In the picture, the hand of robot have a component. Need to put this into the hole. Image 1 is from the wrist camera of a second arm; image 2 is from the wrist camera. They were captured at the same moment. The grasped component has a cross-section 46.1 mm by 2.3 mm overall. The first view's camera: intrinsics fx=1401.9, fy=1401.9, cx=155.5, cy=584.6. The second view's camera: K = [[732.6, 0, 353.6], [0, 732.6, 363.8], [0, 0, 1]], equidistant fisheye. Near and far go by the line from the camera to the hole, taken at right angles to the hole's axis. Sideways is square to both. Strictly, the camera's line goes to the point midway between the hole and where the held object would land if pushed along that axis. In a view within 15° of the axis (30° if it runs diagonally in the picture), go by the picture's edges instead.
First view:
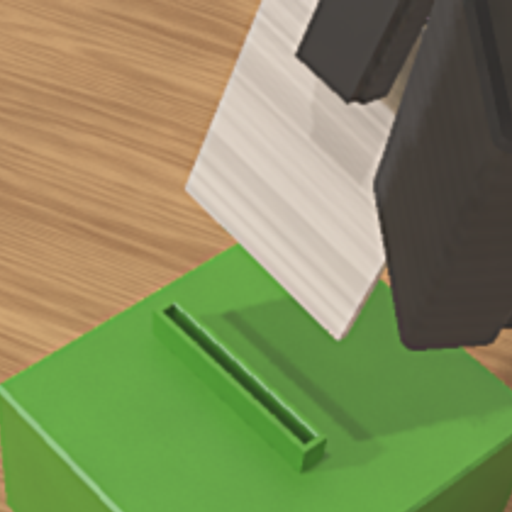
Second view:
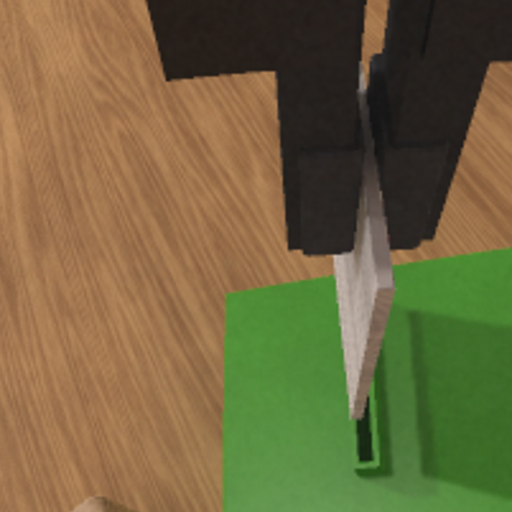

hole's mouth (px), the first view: (237, 371)
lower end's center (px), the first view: (263, 262)
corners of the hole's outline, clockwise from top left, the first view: (162, 310), (174, 303), (317, 435), (304, 444)
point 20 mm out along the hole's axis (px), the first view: (245, 308)
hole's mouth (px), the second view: (360, 372)
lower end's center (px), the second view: (344, 314)
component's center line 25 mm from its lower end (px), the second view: (350, 264)
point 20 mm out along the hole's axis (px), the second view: (341, 339)
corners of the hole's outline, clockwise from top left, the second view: (348, 292), (361, 290), (373, 460), (358, 462)
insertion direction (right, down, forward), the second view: [0.22, 0.39, 0.90]
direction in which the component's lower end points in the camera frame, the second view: [-0.05, 0.30, 0.95]
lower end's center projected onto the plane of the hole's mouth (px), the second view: (373, 370)
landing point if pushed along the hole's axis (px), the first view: (249, 364)

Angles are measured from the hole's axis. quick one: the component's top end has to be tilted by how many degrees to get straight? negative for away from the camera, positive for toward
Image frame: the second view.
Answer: -12°

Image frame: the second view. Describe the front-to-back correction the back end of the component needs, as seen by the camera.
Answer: Leaning away from the camera

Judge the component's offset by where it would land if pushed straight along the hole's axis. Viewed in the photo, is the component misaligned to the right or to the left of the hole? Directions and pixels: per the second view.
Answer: Right

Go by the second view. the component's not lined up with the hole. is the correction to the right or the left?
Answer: to the left

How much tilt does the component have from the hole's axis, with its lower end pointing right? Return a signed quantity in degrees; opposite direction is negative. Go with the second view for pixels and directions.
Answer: -11

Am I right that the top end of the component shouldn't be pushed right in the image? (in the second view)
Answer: Yes

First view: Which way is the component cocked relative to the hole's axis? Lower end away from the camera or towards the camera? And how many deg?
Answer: 7° towards

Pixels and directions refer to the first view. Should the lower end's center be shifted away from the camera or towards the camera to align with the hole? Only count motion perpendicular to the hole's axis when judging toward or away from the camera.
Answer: towards

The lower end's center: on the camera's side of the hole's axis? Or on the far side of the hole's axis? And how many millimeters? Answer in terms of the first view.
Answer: 2.4 mm to the far side
